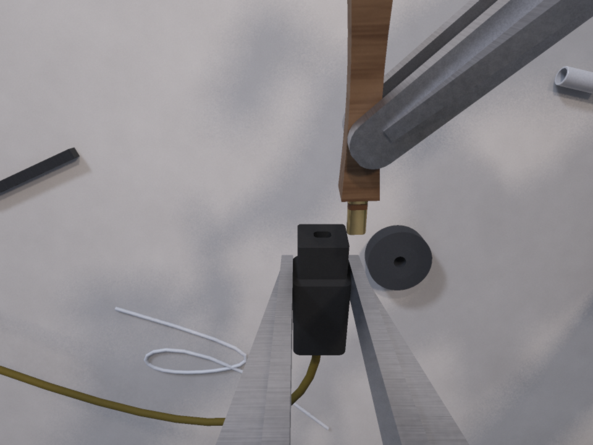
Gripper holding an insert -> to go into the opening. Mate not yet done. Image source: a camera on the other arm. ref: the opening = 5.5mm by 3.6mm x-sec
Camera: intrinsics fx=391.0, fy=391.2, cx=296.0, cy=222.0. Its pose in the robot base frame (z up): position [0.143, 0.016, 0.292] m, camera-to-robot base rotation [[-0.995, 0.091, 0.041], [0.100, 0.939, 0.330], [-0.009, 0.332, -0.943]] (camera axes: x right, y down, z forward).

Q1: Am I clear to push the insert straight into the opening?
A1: Not yet. Tilt the insert's tail end 2.2° away from the camera, pivoting on its tip. Shift the insert 9.3 mm left and 17.2 mm away from the camera. Then guide it straight in.
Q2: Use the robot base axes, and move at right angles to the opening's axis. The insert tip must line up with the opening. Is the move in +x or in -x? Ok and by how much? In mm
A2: +x, 6.9 mm
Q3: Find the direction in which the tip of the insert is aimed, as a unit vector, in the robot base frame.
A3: [0.07, 0.97, -0.22]
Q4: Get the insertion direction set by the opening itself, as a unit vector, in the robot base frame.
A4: [0.10, 0.98, -0.18]
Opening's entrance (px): (322, 234)
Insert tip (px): (355, 231)
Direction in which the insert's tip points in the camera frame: [0.03, 0.85, 0.53]
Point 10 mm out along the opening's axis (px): (323, 205)
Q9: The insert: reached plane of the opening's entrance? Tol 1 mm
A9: No
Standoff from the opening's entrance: 12.1 mm
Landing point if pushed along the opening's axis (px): (352, 270)
